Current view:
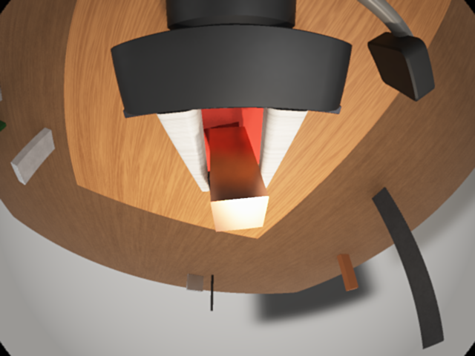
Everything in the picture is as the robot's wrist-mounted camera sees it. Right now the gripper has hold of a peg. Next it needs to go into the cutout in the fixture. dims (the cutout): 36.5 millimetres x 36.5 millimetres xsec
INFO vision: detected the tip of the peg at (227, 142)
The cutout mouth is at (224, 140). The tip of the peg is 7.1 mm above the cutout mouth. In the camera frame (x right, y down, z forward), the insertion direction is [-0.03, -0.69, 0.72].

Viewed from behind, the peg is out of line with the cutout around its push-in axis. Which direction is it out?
Clockwise

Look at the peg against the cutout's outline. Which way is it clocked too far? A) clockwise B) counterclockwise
A

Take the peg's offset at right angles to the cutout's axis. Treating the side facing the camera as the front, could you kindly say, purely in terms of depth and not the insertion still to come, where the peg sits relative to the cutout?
In front of it

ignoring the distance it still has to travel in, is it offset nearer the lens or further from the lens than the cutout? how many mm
nearer the lens, 3 mm

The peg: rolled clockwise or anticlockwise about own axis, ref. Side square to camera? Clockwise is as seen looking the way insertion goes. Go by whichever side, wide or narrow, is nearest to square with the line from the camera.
Clockwise

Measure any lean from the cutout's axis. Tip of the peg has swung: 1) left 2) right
1

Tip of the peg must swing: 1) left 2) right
2
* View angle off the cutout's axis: 32 deg
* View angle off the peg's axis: 32 deg
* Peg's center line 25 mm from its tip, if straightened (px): (227, 156)
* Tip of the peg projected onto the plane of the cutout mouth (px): (227, 138)
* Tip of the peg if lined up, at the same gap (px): (224, 144)
